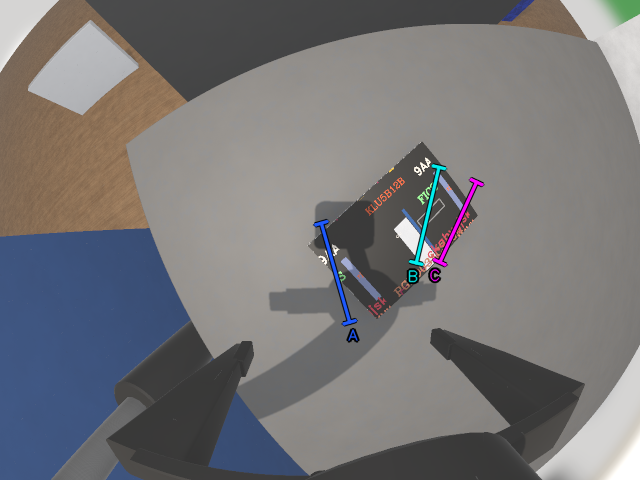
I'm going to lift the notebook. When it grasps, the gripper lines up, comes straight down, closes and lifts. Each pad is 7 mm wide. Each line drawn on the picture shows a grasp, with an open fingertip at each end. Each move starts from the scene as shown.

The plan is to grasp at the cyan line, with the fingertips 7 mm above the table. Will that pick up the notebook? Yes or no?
No

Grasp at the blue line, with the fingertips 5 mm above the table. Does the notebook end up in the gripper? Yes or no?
No
